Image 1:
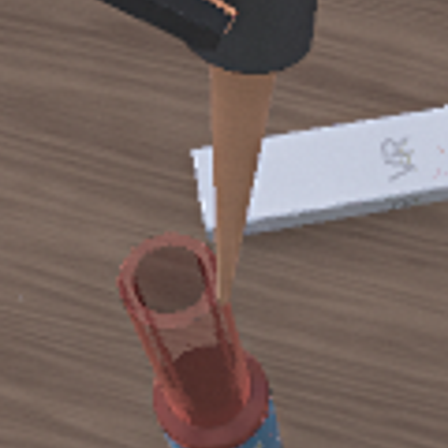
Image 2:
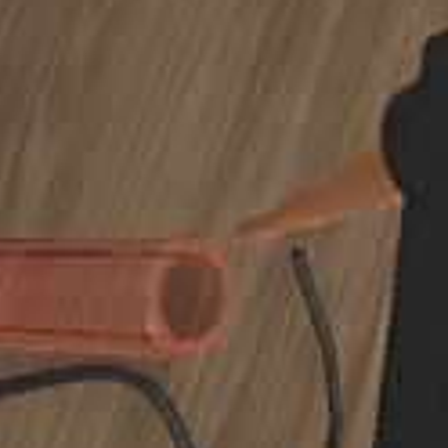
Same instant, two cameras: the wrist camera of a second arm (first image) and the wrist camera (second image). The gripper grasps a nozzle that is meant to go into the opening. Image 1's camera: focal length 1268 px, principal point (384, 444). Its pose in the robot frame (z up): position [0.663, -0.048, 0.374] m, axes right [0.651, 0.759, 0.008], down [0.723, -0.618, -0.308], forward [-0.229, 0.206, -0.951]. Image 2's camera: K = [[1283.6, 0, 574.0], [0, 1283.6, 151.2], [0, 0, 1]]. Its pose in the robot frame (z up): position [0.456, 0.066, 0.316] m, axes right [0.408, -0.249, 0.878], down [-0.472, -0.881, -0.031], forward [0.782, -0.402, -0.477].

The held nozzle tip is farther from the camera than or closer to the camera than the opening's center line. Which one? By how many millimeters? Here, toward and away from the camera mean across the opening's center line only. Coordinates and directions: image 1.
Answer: closer, 8 mm

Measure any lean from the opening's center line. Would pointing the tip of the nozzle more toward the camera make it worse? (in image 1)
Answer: Yes

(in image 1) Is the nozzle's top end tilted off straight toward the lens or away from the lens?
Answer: Away from the lens, 17 degrees.

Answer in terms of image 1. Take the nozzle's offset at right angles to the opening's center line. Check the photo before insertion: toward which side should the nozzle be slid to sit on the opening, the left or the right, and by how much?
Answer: The left, 8 mm

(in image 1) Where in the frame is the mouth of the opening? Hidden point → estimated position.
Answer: (170, 279)

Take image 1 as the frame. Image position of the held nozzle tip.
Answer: (223, 300)

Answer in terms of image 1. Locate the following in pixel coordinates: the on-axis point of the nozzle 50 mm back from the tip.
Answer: (245, 44)

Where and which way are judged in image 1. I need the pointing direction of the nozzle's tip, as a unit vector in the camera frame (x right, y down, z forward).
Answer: [-0.16, 0.61, 0.78]

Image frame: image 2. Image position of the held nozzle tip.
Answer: (236, 237)

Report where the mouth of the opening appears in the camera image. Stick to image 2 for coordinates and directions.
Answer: (193, 296)

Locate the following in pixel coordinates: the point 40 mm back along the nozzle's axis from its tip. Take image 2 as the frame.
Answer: (386, 173)

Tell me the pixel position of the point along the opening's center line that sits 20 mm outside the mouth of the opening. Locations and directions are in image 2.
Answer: (300, 300)

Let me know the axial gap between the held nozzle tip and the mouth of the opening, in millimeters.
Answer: 2 mm

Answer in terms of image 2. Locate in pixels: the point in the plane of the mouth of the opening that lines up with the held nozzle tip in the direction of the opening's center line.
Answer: (225, 237)

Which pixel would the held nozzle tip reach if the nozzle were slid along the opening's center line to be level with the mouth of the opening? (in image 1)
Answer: (225, 305)

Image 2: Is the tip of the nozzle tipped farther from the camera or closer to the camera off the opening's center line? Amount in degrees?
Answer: farther, 19°
